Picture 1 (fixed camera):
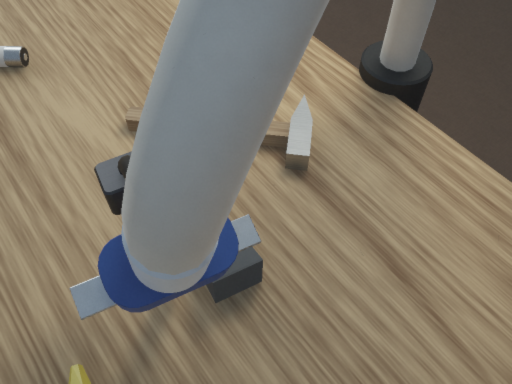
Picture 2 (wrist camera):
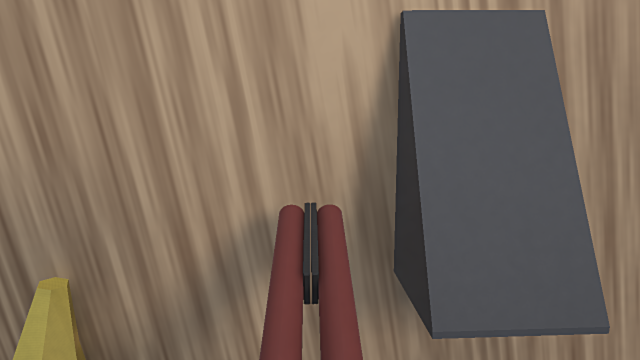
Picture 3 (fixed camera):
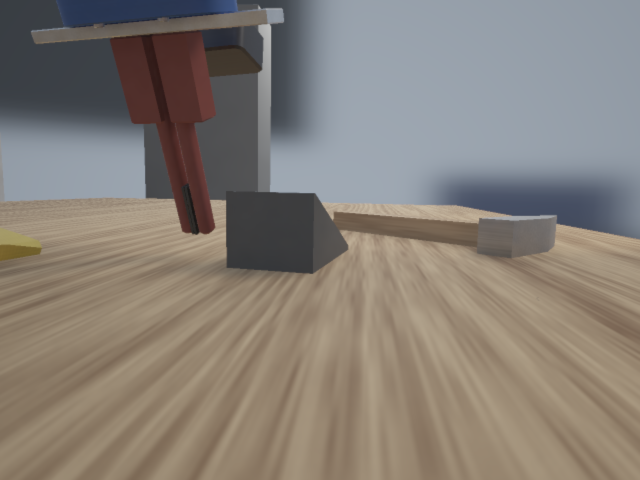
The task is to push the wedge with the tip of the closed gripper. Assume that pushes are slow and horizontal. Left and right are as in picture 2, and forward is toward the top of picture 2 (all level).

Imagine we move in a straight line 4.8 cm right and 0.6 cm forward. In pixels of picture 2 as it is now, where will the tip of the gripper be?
[459, 197]

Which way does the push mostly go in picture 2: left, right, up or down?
right

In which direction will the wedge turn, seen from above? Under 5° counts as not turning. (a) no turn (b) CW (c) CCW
a
